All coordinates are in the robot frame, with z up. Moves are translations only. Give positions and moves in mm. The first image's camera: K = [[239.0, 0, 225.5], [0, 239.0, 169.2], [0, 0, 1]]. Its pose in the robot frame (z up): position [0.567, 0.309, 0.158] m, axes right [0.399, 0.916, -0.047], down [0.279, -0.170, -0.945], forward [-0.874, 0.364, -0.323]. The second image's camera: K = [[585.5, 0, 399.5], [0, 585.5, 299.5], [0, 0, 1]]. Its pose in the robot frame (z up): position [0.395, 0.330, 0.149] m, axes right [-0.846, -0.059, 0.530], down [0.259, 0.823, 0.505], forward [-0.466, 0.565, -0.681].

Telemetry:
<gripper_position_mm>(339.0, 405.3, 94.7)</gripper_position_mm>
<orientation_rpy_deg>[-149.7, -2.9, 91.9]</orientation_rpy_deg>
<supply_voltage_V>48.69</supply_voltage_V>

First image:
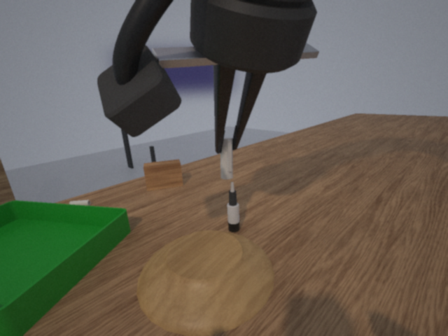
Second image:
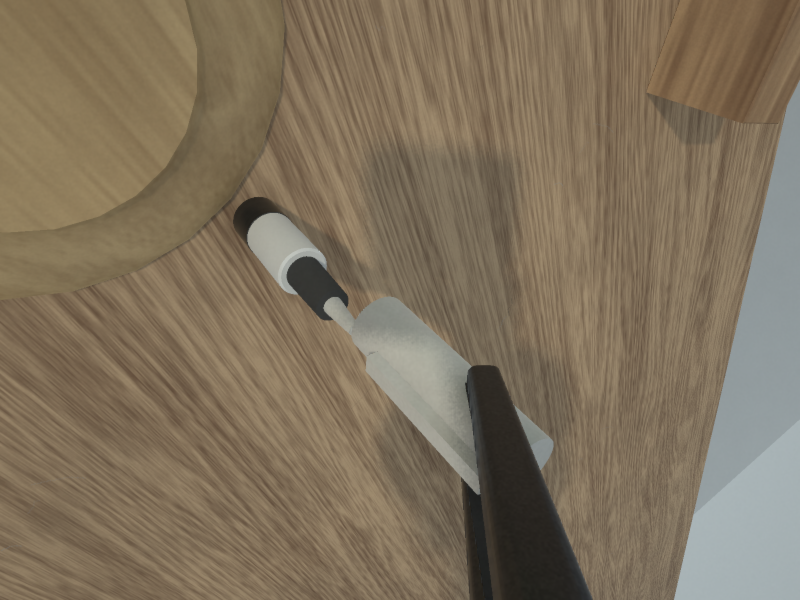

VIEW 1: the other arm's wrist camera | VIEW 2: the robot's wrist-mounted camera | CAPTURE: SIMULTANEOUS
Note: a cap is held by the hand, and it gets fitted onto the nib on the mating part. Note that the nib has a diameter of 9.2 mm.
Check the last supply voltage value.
48.69 V

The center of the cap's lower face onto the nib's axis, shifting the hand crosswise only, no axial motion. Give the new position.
(341.4, 410.2, 94.7)
